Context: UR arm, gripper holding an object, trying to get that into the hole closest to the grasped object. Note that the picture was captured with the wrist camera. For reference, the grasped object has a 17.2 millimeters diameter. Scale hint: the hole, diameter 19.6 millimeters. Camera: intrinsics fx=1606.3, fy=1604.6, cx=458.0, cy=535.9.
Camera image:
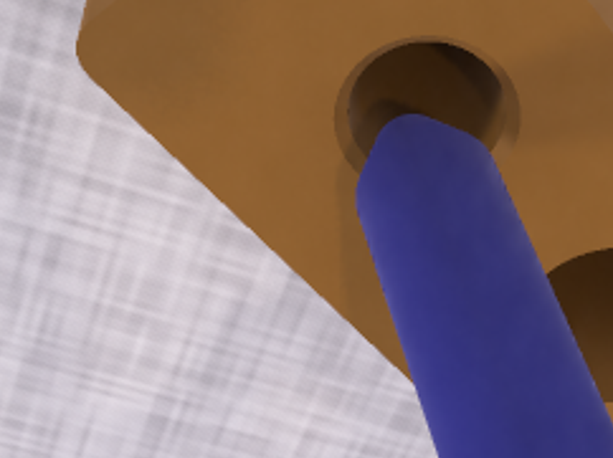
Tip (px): (409, 145)
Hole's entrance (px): (427, 121)
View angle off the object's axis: 34°
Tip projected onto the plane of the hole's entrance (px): (409, 132)
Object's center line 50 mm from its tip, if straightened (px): (421, 421)

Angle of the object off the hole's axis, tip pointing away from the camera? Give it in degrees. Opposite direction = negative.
+1

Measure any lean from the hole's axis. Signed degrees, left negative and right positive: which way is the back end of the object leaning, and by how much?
+11°

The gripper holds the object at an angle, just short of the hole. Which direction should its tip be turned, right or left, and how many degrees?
Right, 11 degrees

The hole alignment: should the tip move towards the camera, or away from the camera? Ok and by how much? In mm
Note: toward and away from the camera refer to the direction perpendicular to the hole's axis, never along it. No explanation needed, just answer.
Towards, 1.5 mm

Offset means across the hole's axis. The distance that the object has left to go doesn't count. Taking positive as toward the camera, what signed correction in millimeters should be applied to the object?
+1.5 mm
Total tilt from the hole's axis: 11°
